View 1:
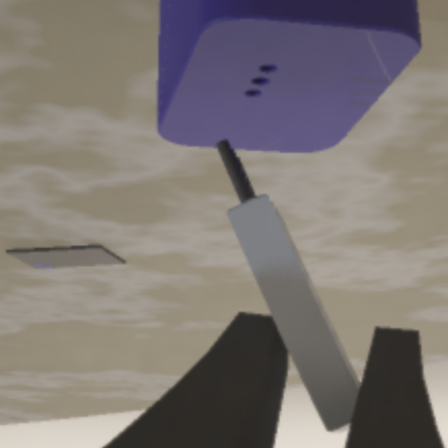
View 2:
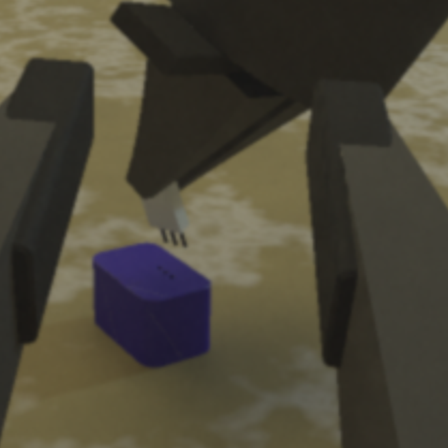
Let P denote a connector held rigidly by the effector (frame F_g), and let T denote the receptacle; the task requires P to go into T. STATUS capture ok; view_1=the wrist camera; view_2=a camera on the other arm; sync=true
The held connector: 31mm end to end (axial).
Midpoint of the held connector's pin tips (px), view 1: (228, 151)
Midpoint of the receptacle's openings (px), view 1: (260, 81)
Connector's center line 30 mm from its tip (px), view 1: (347, 412)
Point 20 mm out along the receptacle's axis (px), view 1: (267, 259)
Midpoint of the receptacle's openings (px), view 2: (165, 272)
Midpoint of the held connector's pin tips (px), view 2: (175, 244)
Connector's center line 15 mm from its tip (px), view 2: (163, 206)
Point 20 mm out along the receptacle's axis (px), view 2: (165, 211)
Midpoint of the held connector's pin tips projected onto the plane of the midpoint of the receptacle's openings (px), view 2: (175, 269)
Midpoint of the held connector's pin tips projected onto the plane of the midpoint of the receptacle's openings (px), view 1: (226, 79)

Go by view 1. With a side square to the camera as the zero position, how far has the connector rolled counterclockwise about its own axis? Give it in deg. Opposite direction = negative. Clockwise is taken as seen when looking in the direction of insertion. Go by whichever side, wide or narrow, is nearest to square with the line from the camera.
+3.5

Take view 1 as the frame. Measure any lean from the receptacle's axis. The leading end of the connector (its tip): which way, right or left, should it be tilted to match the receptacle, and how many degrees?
Right, 21.0°

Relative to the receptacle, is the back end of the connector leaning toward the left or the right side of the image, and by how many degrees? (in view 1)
Toward the right side, 21.0 degrees

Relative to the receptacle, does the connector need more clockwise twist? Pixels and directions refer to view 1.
Yes.

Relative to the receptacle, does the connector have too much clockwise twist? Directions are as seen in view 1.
No.
